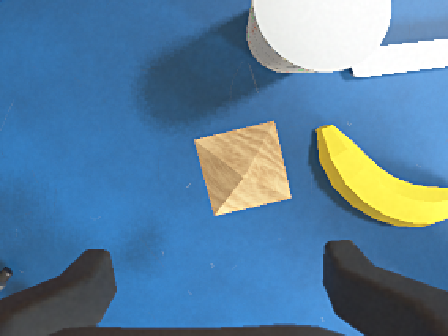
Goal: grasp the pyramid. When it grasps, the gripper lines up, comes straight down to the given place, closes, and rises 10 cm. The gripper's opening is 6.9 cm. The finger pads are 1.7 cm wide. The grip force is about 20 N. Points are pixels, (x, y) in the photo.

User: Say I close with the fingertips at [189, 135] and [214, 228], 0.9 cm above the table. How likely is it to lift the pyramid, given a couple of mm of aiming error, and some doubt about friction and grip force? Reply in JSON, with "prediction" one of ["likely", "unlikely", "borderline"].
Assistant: {"prediction": "unlikely"}
